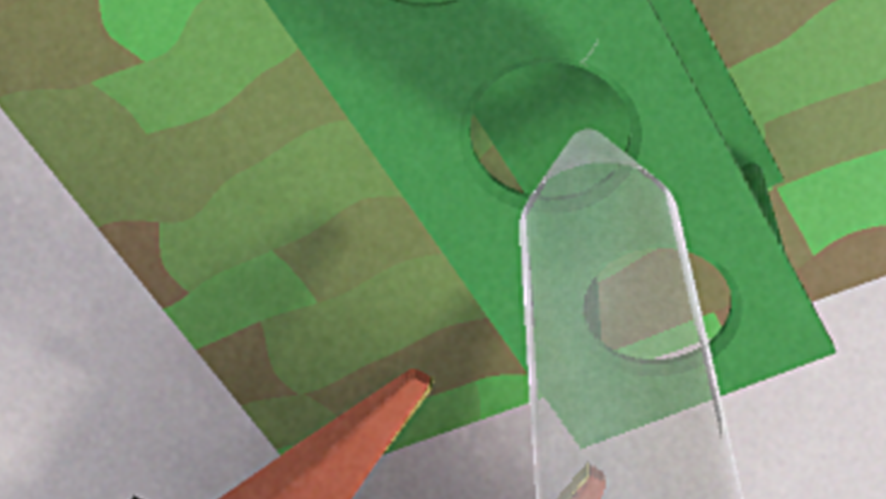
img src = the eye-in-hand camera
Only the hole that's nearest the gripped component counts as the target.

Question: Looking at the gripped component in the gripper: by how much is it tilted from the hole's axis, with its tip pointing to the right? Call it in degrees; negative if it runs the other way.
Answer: -3

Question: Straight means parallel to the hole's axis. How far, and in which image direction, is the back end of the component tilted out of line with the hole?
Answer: 3° to the right

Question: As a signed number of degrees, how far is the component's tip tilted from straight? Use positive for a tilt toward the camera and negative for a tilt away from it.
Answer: +4°

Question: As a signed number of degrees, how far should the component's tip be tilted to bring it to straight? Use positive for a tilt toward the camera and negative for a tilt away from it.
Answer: -4°

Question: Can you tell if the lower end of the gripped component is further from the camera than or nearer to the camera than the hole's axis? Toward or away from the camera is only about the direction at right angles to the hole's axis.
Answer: nearer

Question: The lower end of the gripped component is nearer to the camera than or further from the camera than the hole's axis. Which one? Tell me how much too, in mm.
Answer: nearer, 1 mm

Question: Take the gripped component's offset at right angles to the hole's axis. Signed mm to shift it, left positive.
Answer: 6 mm

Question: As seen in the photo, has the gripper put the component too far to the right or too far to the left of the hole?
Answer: It has put it too far to the right.

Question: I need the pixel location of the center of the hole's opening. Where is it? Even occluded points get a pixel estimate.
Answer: (550, 138)

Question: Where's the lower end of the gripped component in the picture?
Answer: (587, 144)

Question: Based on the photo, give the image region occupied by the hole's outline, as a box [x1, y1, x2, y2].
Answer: [470, 67, 631, 205]

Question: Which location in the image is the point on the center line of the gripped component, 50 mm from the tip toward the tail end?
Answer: (620, 372)

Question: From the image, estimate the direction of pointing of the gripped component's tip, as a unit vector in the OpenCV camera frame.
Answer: [-0.02, -0.58, 0.82]

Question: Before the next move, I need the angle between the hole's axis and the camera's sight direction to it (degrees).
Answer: 31°

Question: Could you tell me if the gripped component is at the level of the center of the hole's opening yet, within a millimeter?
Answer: no

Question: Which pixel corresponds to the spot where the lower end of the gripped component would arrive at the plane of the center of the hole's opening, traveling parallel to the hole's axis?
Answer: (586, 129)

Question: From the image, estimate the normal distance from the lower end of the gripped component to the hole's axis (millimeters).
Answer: 6 mm
